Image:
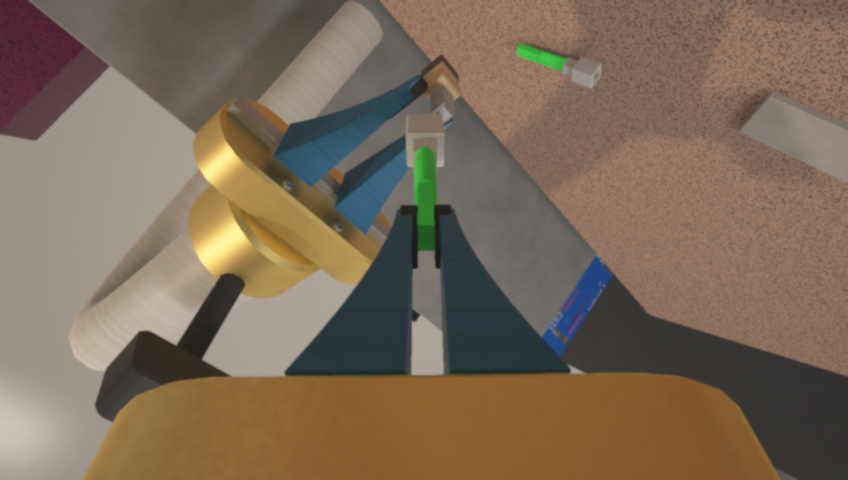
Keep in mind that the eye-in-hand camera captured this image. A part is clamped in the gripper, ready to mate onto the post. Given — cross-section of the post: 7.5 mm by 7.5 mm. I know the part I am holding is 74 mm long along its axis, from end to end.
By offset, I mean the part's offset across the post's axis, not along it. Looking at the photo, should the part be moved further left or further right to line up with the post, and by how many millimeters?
Further right, 8.0 mm
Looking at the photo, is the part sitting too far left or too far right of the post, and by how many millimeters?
Too far left, 8.0 mm
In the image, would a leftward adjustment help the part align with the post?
No
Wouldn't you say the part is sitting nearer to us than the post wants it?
No
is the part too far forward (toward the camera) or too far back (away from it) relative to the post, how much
too far back, 6.0 mm
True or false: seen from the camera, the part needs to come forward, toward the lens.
True
